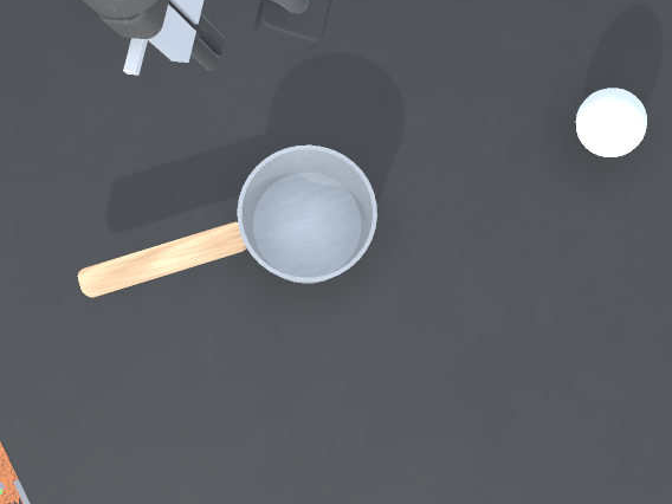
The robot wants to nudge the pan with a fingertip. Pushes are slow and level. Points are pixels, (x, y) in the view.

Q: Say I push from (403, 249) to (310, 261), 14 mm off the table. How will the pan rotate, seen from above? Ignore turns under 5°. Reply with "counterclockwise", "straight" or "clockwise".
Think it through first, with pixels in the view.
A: In the view, it goes mostly left.
The center of mass is at (293, 224).
The push's line passes below the center of mass.
Pushing left, below the center of mass, turns it clockwise.
Answer: clockwise
